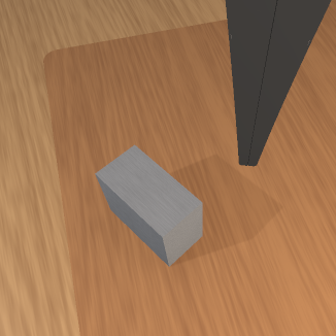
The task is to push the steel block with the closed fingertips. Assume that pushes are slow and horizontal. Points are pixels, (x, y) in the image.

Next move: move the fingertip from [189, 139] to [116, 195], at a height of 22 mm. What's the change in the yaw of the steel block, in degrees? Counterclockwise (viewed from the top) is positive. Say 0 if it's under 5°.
38
